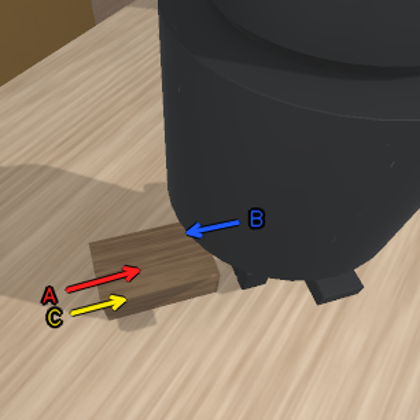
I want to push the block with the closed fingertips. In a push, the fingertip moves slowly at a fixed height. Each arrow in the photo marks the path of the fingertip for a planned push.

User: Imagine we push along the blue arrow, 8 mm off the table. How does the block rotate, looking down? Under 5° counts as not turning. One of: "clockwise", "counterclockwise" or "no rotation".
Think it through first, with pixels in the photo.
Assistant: The push goes from (237, 222) to (188, 232).
In the photo, it goes mostly left.
The center of mass is at (154, 267).
The push's line passes above the center of mass.
Pushing left, above the center of mass, turns it counterclockwise.
Answer: counterclockwise
